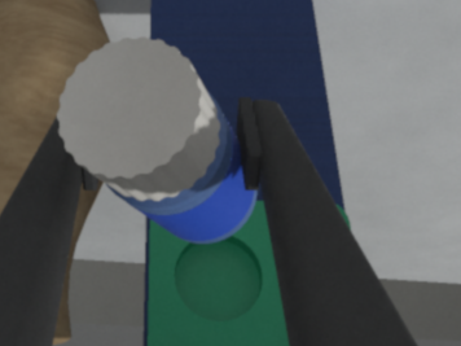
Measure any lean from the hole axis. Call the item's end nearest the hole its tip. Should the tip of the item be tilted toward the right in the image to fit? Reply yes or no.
no
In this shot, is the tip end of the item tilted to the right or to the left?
It's tilted to the right.
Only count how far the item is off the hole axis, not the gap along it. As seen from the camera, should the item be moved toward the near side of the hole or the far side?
near
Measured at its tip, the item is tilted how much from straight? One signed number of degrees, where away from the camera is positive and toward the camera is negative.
+12°
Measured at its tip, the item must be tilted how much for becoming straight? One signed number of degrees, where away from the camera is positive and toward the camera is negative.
-12°
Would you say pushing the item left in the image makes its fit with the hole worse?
Yes
